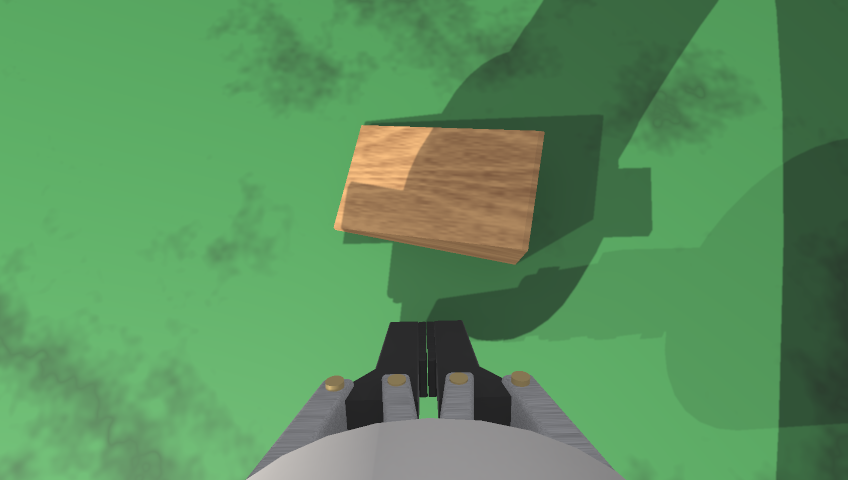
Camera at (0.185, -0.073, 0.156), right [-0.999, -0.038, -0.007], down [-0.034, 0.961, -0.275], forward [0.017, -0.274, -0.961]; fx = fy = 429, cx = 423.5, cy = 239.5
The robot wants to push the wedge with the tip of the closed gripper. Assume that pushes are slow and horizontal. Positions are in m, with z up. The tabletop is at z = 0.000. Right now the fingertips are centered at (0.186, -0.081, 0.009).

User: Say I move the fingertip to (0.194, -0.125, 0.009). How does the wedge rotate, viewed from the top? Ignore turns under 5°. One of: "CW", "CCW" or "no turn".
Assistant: CW

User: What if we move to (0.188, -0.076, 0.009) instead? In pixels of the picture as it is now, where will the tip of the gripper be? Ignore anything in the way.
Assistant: (418, 352)

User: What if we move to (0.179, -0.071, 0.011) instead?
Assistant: (447, 369)

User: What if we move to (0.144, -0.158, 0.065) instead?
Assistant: (601, 24)

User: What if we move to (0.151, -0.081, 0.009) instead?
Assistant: (530, 341)
